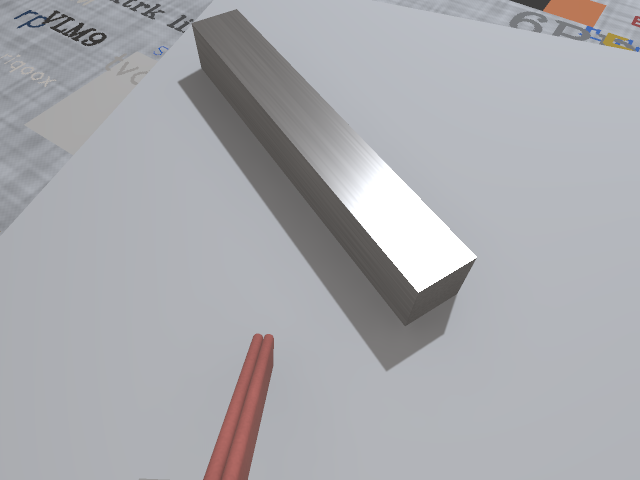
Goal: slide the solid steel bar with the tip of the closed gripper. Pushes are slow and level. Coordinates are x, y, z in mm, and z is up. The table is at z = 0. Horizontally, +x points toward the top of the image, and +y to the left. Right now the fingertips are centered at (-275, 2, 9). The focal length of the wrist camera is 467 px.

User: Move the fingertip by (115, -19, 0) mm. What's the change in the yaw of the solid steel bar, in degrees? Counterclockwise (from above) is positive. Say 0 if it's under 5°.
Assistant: 10
